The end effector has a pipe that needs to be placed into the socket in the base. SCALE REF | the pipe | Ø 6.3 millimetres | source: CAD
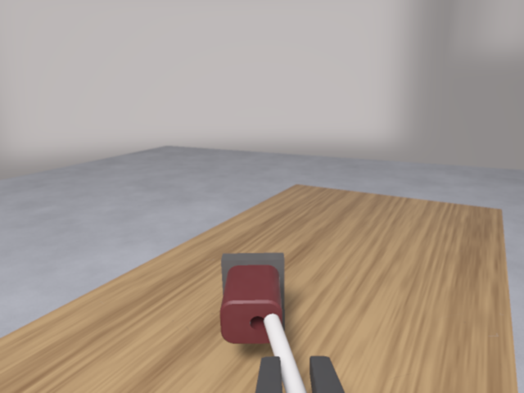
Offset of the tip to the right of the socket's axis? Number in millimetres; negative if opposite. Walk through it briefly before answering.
Tip at [271, 320], socket at [257, 323]
Gap along the axis ≈ 2.9 mm
Pushed straight in, it lands at [271, 316]
Its miss has a component of 13.6 px to the right
Scale that way ≈ 2.41 px/mm
Offset = 13.6 / 2.41 = 5.6 mm
Final answer: +5.6

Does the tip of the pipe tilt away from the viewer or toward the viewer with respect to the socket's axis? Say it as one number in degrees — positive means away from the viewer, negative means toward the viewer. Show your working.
Tip at [271, 320]
30 mm back along its center line: [291, 379]
If it were straight, that would be at [273, 375]
The difference has a component of 5.6 px away from the viewer
At about 2.48 px/mm, that's 5.6 / 2.48 = 2.3 mm
Its back end leans asin(2.3 / 30) = 4° that way, so its tip points toward the viewer
Final answer: -4

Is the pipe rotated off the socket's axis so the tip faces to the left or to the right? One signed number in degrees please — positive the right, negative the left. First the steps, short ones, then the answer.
Tip at [271, 320]
30 mm back along its center line: [291, 379]
If it were straight, that would be at [273, 375]
The difference has a component of 19.0 px to the right
At about 3.03 px/mm, that's 19.0 / 3.03 = 6.3 mm
Its back end leans asin(6.3 / 30) = 12° that way, so its tip points to the left
Final answer: -12

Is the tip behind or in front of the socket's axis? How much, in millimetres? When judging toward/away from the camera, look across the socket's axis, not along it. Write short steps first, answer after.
Tip at [271, 320], socket at [257, 323]
Gap along the axis ≈ 2.9 mm
Pushed straight in, it lands at [271, 316]
Its miss has a component of 6.8 px toward the viewer
Scale that way ≈ 2.08 px/mm
Offset = 6.8 / 2.08 = 3.3 mm
Final answer: 3.3 mm in front
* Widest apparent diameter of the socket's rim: 16 px
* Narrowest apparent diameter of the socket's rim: 14 px
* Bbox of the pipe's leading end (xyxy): [264, 314, 279, 326]
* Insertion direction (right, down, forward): [0.01, -0.28, 0.96]
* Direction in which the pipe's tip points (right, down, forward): [-0.20, -0.35, 0.92]
